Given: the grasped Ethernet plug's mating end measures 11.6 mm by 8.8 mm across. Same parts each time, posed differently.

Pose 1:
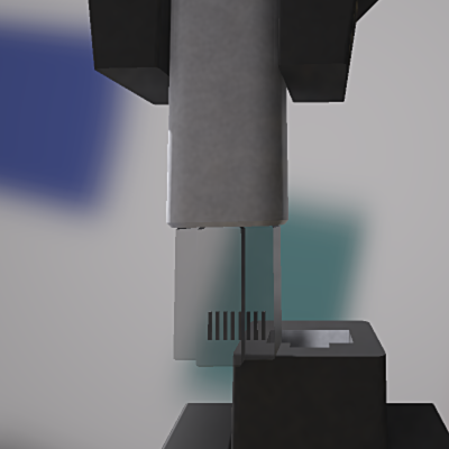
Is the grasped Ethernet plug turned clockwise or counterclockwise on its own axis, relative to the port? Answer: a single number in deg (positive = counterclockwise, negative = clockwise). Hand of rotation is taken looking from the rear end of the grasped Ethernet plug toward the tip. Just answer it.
-3

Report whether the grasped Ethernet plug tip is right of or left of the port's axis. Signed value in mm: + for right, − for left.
-10.3

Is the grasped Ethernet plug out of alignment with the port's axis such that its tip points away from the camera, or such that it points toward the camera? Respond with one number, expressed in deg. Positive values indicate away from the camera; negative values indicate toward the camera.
0

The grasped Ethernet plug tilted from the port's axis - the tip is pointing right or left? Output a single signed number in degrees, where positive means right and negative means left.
1

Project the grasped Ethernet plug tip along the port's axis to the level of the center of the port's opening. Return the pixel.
[230, 360]

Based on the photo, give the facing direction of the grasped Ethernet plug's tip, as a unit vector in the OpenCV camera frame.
[0.02, 0.99, -0.13]

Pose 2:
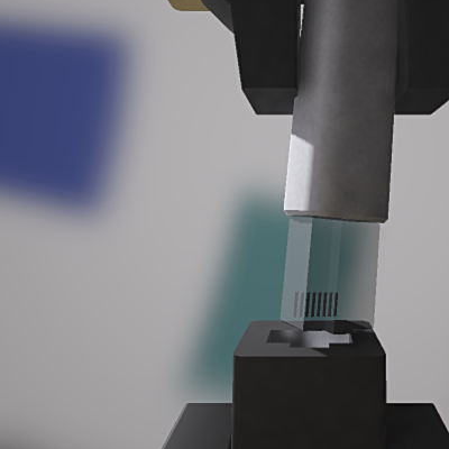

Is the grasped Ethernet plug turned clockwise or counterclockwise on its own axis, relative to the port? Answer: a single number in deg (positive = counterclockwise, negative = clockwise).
30

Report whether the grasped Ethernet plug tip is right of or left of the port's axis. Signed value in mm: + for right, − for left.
2.4

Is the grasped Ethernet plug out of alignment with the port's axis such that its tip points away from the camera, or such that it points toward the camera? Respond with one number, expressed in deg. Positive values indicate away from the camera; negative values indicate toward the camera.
-2

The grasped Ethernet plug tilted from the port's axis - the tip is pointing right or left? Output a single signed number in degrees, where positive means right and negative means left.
-5

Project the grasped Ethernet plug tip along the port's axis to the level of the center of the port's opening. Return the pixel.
[326, 337]

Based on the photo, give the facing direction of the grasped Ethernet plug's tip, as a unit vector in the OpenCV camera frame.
[-0.09, 0.98, -0.17]

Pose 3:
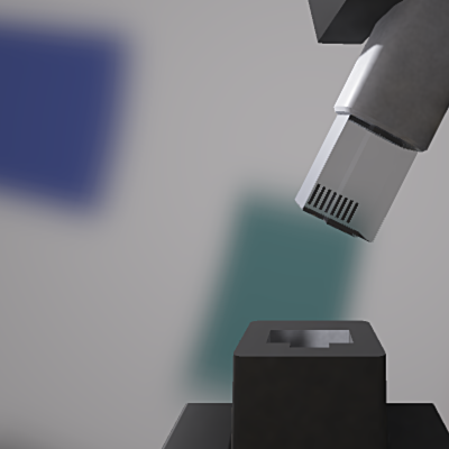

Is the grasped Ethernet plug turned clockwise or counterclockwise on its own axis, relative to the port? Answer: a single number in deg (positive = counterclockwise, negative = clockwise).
14

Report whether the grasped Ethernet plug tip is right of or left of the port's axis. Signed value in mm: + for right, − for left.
3.3

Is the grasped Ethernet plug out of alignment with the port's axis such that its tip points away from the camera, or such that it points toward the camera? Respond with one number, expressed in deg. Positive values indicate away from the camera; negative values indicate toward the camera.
7

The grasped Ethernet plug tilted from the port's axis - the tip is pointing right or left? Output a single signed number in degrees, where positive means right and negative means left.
-27

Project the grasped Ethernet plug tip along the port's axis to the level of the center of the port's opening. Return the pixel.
[332, 335]

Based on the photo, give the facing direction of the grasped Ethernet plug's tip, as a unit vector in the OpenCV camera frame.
[-0.45, 0.89, 0.00]
